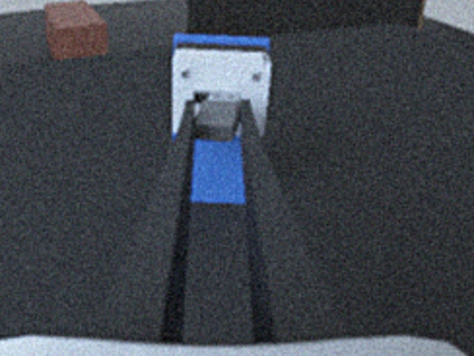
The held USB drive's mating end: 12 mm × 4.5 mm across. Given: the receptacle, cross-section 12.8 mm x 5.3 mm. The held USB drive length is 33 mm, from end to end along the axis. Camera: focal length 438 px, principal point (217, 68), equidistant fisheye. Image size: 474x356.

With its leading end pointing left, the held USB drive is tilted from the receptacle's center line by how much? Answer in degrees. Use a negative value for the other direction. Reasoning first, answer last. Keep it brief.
Leading end at (225, 96)
30 mm back along its center line: (214, 129)
If it were straight, that would be at (226, 131)
The difference has a component of 12.0 px left
At about 2.83 px/mm, that's 12.0 / 2.83 = 4.2 mm
Its tail end leans asin(4.2 / 30) = 8° that way, so its leading end points right
So: -8
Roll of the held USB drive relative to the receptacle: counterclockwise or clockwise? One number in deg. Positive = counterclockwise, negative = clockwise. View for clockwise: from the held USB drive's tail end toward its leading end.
3
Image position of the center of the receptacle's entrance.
(209, 98)
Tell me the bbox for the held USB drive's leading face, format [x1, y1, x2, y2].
[211, 90, 239, 101]
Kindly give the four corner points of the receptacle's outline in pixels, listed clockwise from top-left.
(194, 91), (225, 93), (224, 104), (194, 103)
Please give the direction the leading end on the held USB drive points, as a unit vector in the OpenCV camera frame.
[0.14, -0.33, 0.93]
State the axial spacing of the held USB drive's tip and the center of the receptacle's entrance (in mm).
1.0
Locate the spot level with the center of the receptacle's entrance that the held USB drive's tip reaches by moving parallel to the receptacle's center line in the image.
(225, 95)
